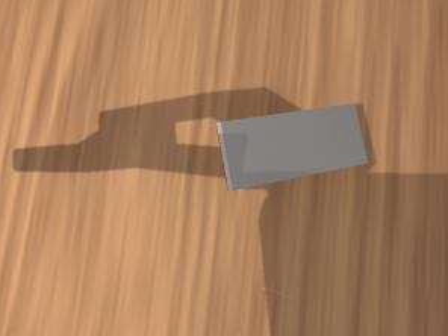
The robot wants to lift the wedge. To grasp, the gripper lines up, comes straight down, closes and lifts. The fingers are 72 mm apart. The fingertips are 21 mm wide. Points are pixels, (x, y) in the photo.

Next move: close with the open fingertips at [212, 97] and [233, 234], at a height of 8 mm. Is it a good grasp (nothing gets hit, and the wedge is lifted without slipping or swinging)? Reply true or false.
true
